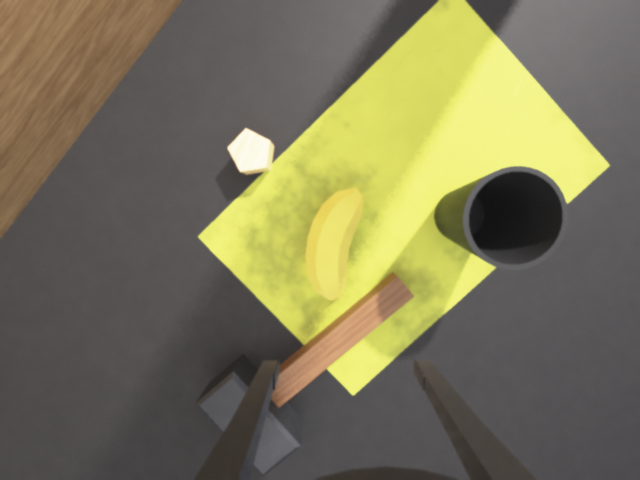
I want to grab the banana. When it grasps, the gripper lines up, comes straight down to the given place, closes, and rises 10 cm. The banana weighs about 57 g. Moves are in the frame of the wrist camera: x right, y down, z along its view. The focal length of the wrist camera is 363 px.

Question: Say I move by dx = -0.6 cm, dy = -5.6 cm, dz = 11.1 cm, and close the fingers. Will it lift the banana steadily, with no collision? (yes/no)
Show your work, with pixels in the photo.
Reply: Open fingertips: (287, 244) and (368, 244)
Their height above the table: 3.7 cm
Way in: clear.
Between the pads: nothing. They close 0.6 cm short of it.
Answer: no

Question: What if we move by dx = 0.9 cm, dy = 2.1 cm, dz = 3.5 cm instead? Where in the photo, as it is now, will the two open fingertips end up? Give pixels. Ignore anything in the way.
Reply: (302, 380) and (413, 380)

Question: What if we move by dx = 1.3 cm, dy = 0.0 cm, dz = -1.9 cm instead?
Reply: (305, 381) and (456, 381)
